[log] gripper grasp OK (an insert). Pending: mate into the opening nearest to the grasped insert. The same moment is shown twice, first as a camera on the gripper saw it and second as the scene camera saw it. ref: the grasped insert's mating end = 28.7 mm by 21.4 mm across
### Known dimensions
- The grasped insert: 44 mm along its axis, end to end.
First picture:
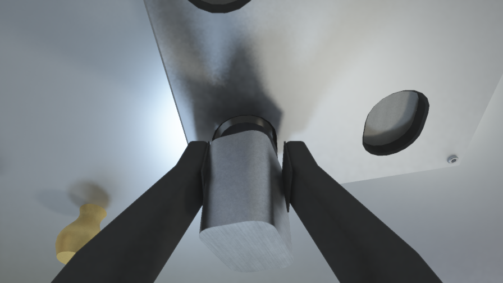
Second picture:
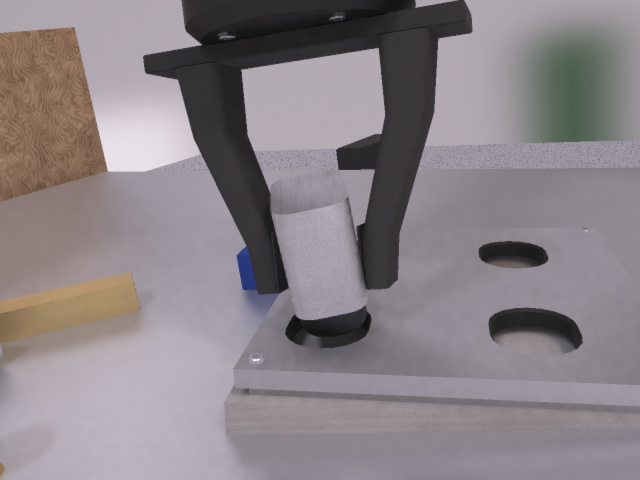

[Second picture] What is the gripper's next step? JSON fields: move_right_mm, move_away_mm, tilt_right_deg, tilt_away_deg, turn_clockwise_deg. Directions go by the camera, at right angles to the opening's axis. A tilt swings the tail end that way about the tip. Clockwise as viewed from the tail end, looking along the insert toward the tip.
{"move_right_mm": -1.8, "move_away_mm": -2.4, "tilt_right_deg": 8, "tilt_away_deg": 6, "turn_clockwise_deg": 13}

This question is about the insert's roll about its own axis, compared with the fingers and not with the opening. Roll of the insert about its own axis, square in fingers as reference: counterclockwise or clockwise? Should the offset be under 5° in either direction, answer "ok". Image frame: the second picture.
counterclockwise
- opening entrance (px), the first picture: (245, 148)
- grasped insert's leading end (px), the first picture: (248, 146)
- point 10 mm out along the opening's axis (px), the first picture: (248, 164)
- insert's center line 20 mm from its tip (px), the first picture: (249, 186)
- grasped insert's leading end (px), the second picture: (334, 314)
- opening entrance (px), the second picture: (328, 324)
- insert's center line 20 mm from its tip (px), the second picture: (322, 260)
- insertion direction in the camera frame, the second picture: [0.05, 0.95, 0.31]
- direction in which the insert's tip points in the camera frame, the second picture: [0.19, 0.90, 0.39]
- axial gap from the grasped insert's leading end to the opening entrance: 0.0022 m
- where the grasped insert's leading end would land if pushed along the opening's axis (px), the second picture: (334, 321)
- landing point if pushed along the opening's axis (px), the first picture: (248, 143)

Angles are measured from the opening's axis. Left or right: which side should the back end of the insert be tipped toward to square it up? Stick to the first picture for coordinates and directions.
Right
